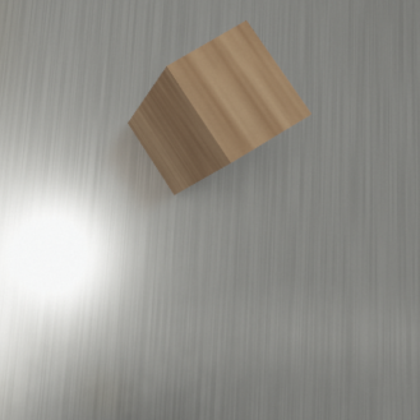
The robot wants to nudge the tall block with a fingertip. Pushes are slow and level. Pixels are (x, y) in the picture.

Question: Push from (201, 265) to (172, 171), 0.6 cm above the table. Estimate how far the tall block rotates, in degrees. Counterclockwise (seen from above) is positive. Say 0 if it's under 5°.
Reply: -12

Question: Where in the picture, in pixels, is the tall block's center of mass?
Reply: (205, 119)

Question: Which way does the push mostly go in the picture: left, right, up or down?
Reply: up
